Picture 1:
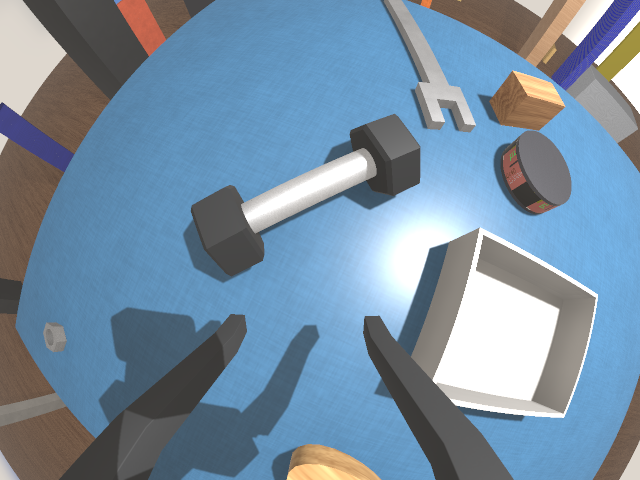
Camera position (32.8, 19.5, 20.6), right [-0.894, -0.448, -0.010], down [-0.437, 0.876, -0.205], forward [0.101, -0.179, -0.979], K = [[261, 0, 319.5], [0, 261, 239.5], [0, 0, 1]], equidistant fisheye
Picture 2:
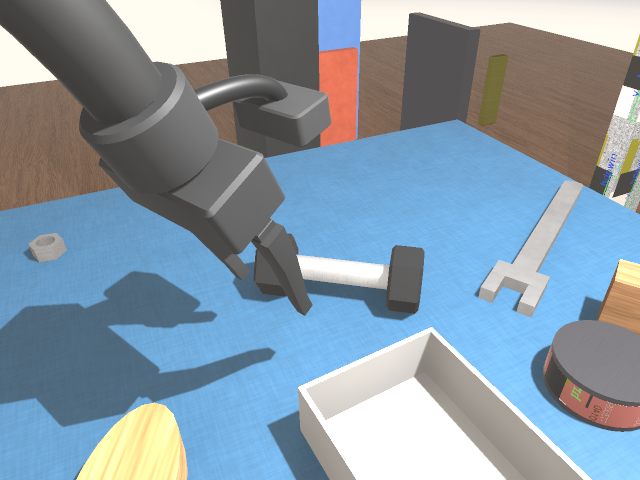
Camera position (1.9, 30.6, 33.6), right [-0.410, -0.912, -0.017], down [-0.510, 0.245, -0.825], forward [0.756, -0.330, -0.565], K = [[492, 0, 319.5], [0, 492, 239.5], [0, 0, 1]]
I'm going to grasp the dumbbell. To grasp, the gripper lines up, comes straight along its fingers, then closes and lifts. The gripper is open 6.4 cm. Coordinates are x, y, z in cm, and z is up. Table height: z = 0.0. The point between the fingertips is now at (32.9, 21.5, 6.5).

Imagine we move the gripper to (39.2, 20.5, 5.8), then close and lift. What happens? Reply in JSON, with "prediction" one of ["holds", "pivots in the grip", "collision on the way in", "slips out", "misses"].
{"prediction": "misses"}
